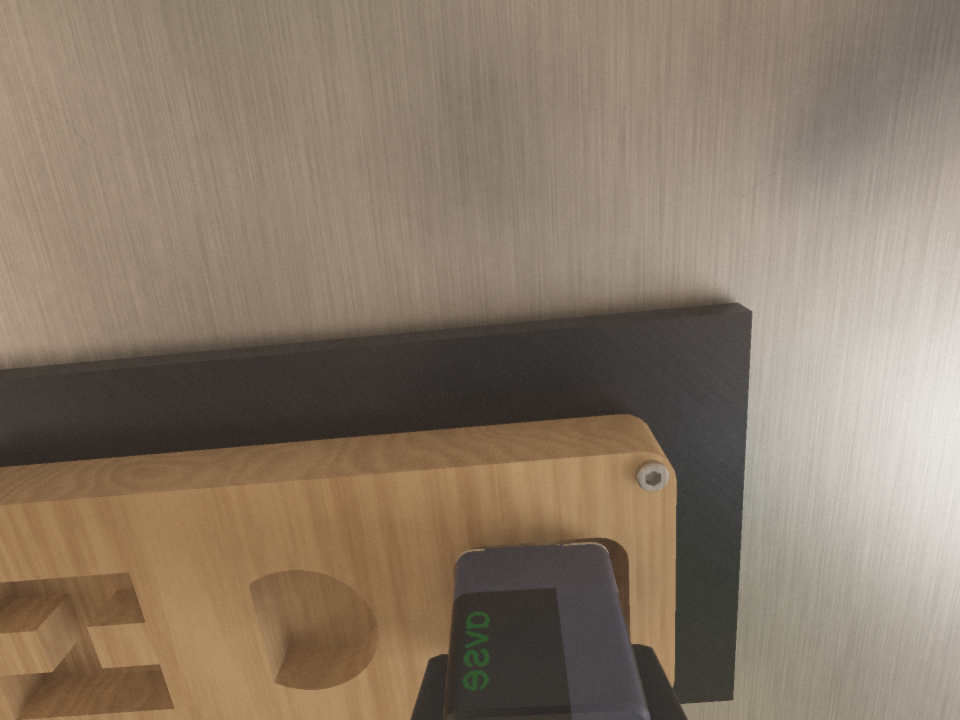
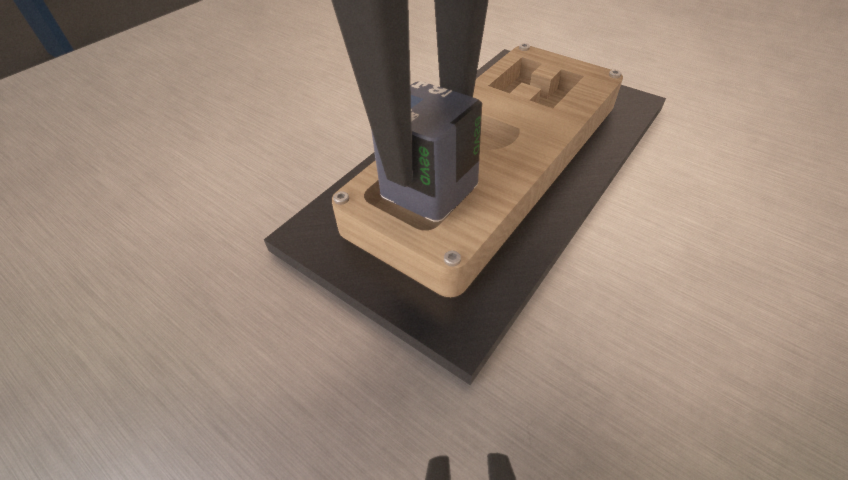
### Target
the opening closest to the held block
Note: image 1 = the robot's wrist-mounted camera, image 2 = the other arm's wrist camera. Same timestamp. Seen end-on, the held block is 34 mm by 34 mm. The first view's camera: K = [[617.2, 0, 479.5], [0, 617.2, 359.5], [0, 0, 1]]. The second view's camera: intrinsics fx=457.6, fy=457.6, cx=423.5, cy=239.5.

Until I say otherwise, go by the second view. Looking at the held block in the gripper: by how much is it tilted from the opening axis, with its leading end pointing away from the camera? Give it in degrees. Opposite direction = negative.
-3
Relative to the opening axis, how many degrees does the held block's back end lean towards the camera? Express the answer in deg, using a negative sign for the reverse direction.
-3
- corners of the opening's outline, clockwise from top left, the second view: (357, 197), (411, 151), (480, 182), (429, 235)
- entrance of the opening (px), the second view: (419, 189)
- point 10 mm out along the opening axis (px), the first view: (548, 646)
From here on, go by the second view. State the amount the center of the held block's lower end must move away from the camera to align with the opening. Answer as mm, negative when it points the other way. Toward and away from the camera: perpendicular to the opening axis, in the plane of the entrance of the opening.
1.2
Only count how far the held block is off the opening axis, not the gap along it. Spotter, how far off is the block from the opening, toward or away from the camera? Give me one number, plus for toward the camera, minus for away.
+1.2 mm
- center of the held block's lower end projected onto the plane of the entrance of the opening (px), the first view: (535, 599)
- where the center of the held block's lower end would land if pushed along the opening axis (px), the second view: (429, 191)
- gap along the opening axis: 1.3 mm
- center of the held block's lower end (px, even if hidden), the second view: (429, 189)
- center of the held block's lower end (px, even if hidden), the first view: (535, 603)
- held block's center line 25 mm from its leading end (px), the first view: (543, 698)
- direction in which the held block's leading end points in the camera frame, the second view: [0.04, 0.69, 0.72]
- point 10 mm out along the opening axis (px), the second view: (418, 173)
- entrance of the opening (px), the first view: (544, 614)
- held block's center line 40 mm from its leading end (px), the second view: (426, 110)
